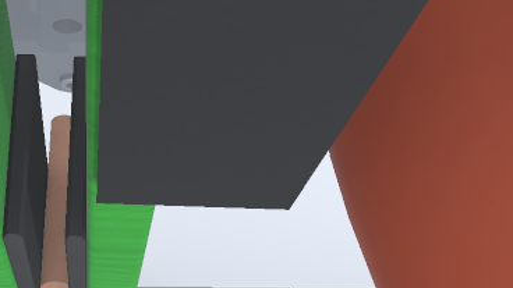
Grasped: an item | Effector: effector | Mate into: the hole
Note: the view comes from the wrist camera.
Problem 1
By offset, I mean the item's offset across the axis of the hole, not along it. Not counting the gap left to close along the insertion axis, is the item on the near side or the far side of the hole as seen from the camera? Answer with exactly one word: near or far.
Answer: far

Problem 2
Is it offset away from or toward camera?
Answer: Away

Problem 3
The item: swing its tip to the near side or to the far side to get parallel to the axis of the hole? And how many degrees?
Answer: Near side, 16°

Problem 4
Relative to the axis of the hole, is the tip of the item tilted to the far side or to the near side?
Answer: Far side

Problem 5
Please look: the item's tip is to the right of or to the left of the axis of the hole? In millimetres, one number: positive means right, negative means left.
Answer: +0.2

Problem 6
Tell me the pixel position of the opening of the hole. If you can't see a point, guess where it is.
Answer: (67, 26)

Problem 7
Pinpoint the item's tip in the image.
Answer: (64, 123)

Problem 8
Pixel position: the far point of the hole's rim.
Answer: (66, 33)

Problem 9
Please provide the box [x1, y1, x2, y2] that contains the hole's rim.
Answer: [52, 19, 82, 33]

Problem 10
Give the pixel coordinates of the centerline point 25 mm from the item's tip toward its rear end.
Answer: (57, 257)

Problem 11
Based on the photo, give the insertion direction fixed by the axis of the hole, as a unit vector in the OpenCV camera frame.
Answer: [0.01, -0.94, 0.35]

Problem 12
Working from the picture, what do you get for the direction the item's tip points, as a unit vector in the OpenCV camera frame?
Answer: [0.00, -0.81, 0.59]

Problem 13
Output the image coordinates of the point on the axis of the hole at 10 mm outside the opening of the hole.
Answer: (65, 83)

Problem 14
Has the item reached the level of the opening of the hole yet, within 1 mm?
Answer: No

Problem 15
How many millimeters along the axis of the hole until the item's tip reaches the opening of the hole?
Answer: 13.4 mm

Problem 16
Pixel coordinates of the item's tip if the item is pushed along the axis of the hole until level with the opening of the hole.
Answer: (67, 49)

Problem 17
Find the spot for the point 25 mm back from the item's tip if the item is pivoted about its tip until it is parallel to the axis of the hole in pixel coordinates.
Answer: (59, 274)

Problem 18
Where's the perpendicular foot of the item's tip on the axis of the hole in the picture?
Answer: (64, 103)
